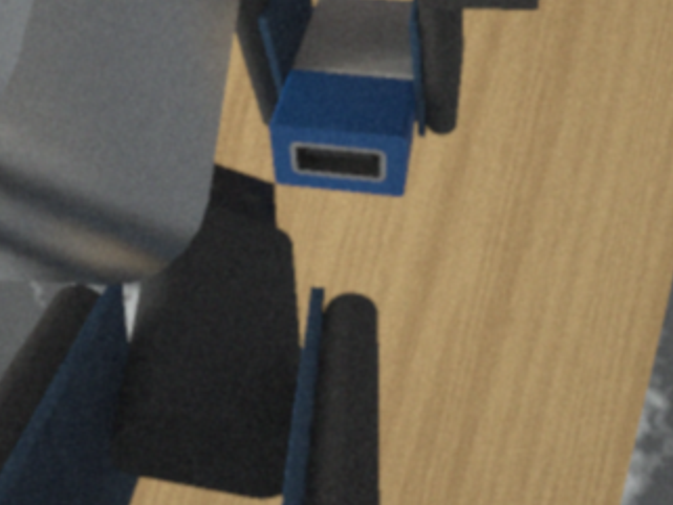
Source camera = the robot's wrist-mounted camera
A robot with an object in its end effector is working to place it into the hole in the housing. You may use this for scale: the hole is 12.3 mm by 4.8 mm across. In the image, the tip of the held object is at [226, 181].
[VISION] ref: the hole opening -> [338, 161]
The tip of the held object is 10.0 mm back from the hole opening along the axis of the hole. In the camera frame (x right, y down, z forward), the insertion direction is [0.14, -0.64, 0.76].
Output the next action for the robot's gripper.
Tilt the object's tail end 12 degrees left and 17 degrees to the far side, pivoting on its leading end. Twist it 27 degrees counterclockwise, as seen from its tail end. Move the object 13.5 mm right. Then push it straight in.

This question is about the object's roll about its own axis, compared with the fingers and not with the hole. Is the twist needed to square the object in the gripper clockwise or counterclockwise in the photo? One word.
counterclockwise

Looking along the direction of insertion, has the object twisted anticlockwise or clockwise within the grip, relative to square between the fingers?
clockwise
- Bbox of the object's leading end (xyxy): [176, 152, 276, 208]
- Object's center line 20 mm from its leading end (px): [221, 281]
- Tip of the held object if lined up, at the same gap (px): [324, 213]
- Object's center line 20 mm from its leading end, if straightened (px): [174, 309]
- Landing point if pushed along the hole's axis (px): [247, 131]
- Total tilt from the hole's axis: 21 degrees
